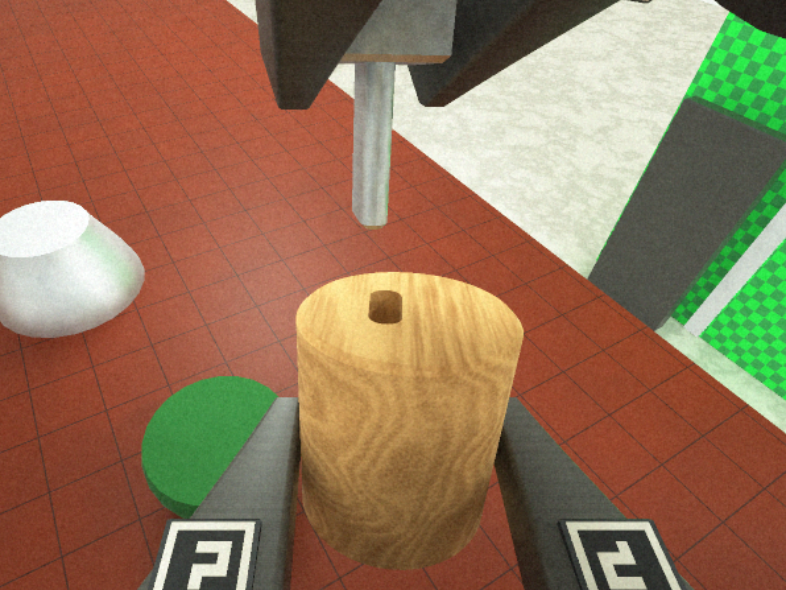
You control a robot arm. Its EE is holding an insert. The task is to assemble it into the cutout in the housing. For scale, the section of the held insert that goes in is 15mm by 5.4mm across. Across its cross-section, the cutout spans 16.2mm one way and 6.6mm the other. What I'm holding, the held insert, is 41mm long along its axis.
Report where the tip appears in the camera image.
(368, 220)
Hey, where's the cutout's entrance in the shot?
(385, 305)
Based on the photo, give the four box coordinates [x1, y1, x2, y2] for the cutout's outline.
[368, 290, 402, 324]
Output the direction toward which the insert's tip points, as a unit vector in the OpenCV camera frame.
[-0.01, 0.87, 0.50]
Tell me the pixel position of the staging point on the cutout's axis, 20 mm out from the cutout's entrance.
(392, 204)
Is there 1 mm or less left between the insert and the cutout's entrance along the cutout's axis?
No
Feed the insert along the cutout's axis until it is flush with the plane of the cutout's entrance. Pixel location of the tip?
(365, 284)
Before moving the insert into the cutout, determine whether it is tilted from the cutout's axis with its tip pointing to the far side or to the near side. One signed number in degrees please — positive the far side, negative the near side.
-1
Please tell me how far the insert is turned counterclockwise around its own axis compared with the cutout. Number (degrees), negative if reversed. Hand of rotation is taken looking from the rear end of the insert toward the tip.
+13
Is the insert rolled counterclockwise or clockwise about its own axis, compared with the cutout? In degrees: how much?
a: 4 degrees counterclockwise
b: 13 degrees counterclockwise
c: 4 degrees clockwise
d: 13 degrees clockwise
b
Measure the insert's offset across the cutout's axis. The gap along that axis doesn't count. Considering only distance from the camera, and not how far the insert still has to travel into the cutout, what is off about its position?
It is too far from the camera
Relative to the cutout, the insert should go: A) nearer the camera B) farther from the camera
A
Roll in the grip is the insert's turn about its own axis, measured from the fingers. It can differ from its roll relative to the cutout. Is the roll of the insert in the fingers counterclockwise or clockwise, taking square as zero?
Clockwise
